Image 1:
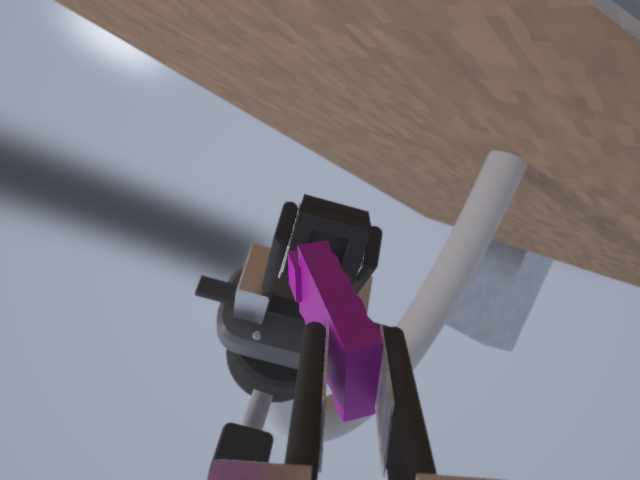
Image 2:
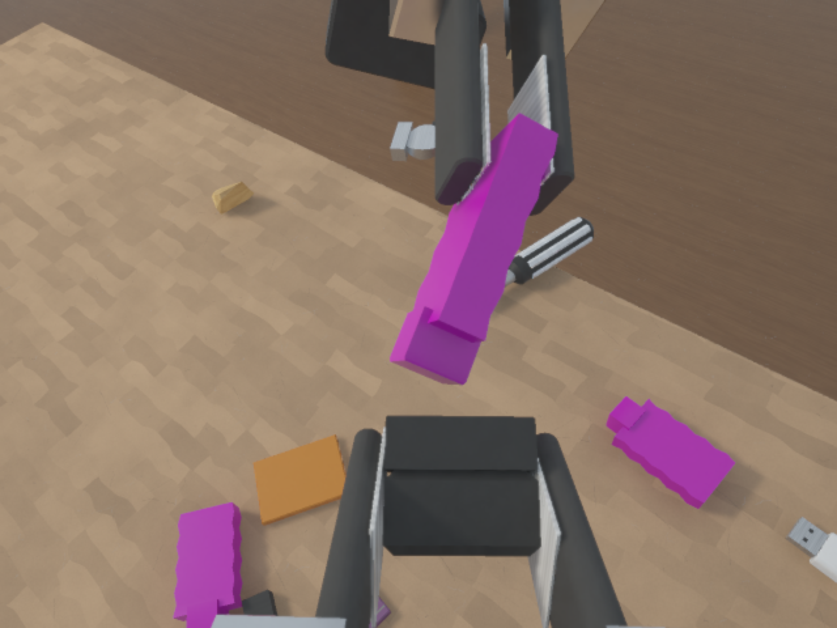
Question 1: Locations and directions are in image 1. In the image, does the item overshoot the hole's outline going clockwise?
No.
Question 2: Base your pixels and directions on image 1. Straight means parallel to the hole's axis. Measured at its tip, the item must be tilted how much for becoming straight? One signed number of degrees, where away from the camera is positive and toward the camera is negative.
+8°
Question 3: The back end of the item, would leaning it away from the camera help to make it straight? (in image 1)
No
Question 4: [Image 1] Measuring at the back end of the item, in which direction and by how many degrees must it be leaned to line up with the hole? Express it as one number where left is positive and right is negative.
+20°
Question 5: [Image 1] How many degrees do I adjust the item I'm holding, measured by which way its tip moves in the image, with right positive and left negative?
20°
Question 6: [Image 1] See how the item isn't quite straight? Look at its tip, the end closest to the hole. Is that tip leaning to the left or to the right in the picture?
Left
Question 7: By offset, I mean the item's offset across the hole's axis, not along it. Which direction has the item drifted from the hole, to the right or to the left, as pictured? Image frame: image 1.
It has drifted to the left.
